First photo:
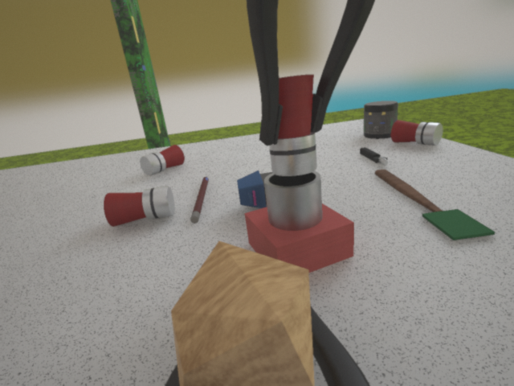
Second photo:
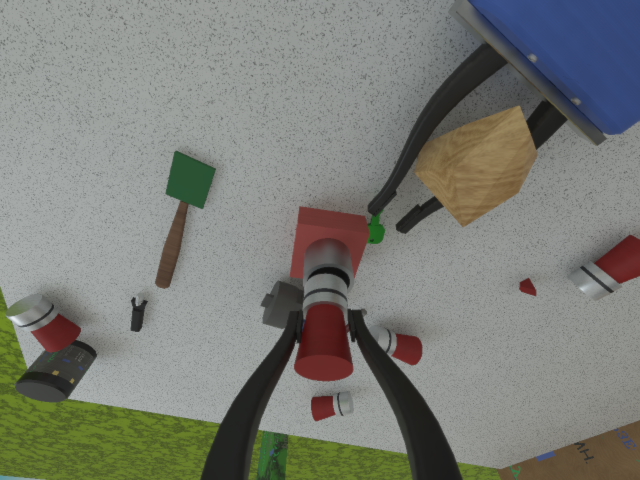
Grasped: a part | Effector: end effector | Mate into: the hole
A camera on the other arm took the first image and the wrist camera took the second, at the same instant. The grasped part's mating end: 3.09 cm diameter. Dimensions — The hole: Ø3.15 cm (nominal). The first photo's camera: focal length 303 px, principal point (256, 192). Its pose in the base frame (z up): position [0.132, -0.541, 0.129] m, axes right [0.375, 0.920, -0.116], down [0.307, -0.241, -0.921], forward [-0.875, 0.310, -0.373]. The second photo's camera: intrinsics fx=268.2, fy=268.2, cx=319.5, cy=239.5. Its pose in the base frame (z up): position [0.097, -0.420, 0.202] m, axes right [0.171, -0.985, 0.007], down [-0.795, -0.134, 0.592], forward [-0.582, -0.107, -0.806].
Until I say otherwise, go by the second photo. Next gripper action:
Swing the part's rear end 3° right and 5° toward the camera, pivoting on its tip. Move the part 2.1 mm right and 0.5 mm away from the camera. Then slide it straight in.
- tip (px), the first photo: (294, 170)
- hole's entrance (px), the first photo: (292, 177)
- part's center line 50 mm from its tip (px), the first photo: (287, 94)
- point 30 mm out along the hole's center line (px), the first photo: (288, 134)
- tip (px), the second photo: (325, 287)
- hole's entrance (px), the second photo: (328, 282)
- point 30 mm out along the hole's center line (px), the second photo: (330, 315)
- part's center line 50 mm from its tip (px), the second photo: (324, 352)
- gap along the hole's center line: 4.8 mm
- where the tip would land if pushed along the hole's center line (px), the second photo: (325, 282)
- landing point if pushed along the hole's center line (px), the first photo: (294, 177)
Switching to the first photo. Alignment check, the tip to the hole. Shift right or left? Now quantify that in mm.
left, 2.0 mm
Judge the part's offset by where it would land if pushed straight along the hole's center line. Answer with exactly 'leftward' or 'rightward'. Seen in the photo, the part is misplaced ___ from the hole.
rightward
